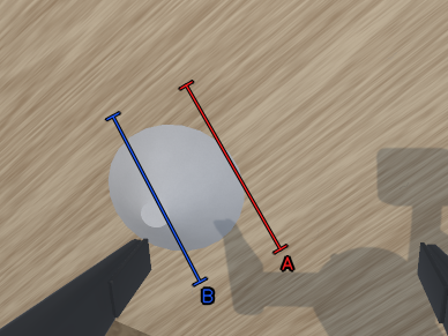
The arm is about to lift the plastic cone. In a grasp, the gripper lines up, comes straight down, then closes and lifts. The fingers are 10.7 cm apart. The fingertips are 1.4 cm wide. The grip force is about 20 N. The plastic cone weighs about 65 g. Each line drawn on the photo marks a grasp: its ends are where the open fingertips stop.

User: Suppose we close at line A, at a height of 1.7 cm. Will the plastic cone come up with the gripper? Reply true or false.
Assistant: false
